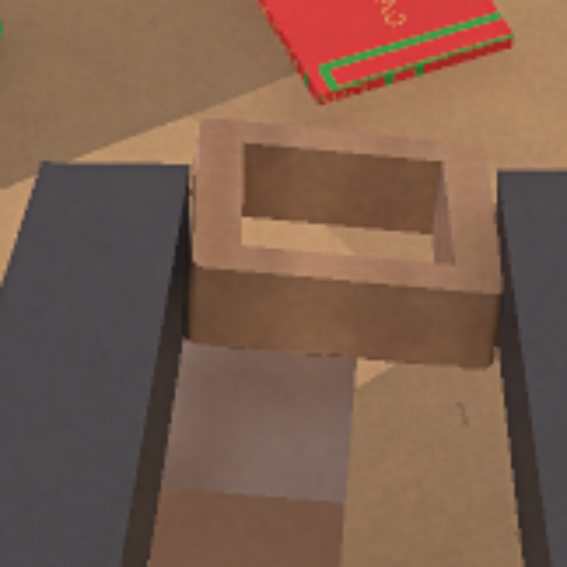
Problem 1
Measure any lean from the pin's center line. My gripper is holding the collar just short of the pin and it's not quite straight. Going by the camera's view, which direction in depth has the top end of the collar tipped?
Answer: Away from the camera
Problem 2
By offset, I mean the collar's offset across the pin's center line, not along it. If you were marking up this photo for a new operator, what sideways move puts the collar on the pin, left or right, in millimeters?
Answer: Left, 5 mm
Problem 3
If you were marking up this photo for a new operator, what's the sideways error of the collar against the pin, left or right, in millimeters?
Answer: Right, 5 mm
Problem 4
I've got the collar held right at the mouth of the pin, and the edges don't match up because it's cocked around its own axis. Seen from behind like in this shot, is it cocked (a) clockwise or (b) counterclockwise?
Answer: b
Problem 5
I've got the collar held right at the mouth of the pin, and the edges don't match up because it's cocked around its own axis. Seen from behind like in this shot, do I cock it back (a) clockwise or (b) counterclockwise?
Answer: a
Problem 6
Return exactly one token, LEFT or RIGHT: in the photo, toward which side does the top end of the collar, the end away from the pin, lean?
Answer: RIGHT
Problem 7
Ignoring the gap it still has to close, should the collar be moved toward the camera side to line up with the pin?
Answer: Yes
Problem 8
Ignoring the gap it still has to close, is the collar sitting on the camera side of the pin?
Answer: No
